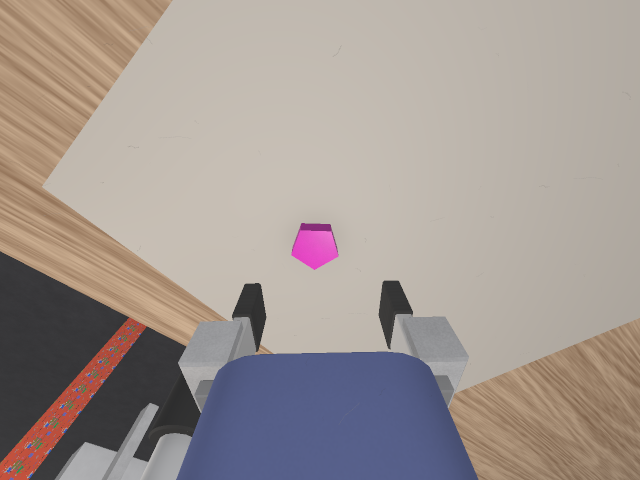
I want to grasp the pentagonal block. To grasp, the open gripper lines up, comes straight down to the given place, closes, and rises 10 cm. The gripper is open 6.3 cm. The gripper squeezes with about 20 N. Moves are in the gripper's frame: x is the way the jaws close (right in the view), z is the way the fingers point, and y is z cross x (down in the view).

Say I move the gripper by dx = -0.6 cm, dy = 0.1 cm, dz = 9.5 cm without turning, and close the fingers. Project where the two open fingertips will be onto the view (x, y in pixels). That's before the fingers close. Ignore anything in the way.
(277, 227) and (349, 226)

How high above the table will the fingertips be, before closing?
0.6 cm

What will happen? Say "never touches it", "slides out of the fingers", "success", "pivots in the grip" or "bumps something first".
success

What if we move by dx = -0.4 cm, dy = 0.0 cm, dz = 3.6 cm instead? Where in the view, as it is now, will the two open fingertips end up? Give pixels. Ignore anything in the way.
(268, 264) and (362, 262)

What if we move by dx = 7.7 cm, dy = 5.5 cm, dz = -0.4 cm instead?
(395, 369) and (495, 367)
